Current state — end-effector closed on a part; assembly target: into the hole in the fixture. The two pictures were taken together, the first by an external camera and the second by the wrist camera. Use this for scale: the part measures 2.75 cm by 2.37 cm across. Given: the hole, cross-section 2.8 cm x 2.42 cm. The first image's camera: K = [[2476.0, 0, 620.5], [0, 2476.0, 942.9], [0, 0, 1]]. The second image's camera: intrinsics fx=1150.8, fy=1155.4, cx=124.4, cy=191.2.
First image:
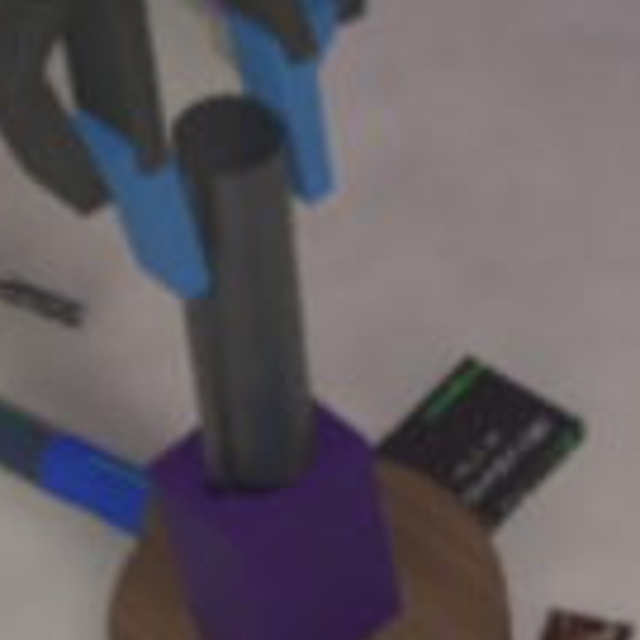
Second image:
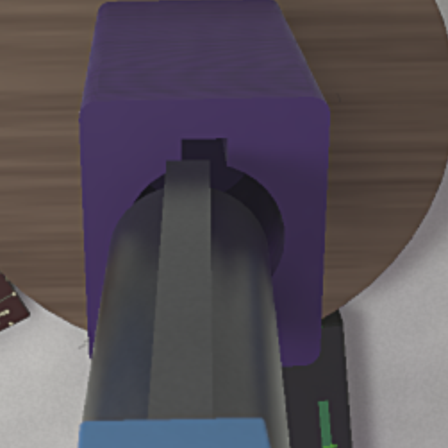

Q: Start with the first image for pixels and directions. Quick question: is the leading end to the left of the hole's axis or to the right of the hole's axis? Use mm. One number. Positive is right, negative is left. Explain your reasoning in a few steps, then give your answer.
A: Leading end at (266, 448), hole at (257, 455)
Gap along the axis ≈ 3.6 mm
Pushed straight in, it lands at (268, 458)
Its miss has a component of 10.1 px right
Scale that way ≈ 4.18 px/mm
Offset = 10.1 / 4.18 = 2.4 mm
=> 2.4

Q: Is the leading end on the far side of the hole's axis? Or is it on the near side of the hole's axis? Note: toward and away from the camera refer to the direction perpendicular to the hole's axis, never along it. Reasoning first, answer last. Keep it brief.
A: The first image: leading end at (266, 448), hole at (257, 455)
The second image: leading end at (188, 257), hole at (204, 239)
Let g be the gap along the axis, d the offset away from the first image's camera, and s the offset to the right in the first image
s ≈ 2.4 mm
In the first image it looks 1.3 mm out along the axis: 0.66 g + 0.75 d = 1.3
In the second image it looks -2.6 mm across the axis (right is positive): 0.8 d - 0.6 s = -2.6
Solving: g = 3.6 mm, d = -1.5 mm
=> near side

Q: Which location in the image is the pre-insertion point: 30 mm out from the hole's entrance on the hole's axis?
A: (236, 370)

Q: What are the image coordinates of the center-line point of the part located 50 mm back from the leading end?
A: (247, 296)

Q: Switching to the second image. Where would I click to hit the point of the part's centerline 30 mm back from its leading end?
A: (185, 374)

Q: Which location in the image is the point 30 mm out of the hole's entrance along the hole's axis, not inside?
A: (215, 336)

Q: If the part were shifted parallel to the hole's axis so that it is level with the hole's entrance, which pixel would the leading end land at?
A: (187, 247)

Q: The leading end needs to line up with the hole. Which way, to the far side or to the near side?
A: near side

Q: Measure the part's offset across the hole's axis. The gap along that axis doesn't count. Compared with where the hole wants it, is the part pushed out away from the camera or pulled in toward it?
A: Pushed out
